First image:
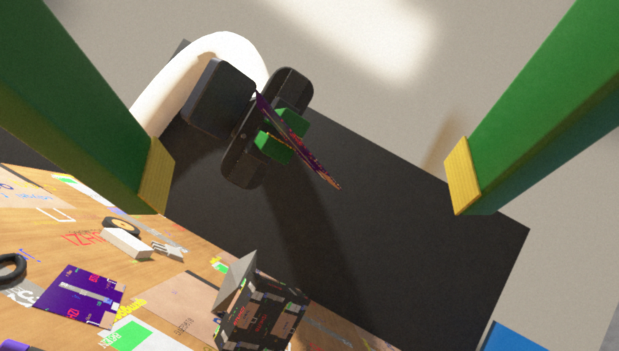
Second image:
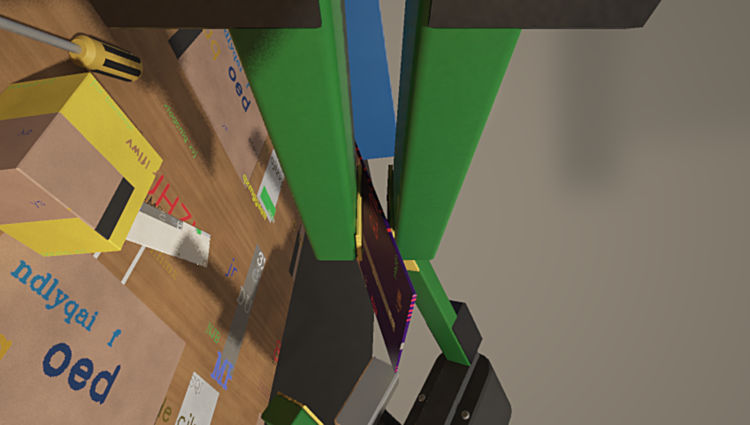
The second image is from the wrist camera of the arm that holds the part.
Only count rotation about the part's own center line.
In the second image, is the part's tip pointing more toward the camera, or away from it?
away
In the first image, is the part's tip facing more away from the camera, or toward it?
toward
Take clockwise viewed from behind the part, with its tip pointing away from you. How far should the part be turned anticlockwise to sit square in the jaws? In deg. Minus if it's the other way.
-18.1
